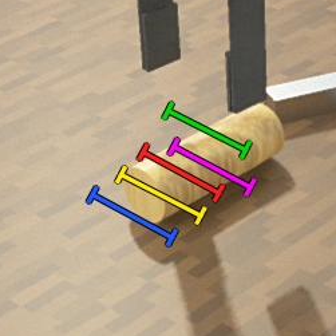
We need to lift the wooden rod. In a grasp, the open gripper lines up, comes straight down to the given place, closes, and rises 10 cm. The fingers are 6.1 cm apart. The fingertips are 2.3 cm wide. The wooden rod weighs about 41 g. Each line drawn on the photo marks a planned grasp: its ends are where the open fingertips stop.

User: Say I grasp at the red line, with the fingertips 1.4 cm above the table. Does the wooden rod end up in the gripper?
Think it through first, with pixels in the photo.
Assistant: Open fingertips: (143, 152) and (218, 193)
Way in: clear.
The fingers overlap it by 1.8 cm from their tips.
Width at the pads: 3.0 cm
Once gripped, the pads press on it head-on.
Weight: about 41 g
Center of mass: (206, 160), 1.5 cm horizontally from the middle of where it's gripped
The pads can hold that.
Answer: Yes.
